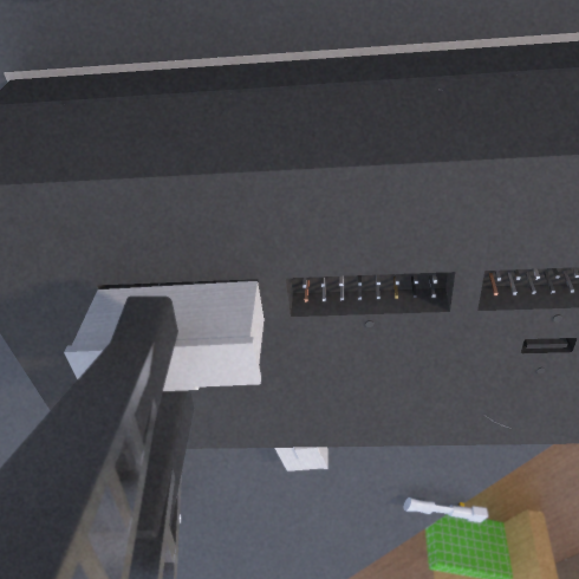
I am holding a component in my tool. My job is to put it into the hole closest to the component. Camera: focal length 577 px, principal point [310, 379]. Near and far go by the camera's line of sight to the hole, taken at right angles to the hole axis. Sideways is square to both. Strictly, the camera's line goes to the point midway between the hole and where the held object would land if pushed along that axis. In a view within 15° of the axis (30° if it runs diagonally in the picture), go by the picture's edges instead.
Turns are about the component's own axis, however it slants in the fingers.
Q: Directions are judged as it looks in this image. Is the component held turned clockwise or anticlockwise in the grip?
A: anticlockwise

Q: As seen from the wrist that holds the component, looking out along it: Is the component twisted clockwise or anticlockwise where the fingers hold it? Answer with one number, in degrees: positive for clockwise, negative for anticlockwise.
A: -4

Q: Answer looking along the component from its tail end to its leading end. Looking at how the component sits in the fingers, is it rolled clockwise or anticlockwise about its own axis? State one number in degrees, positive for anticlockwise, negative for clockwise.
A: 4
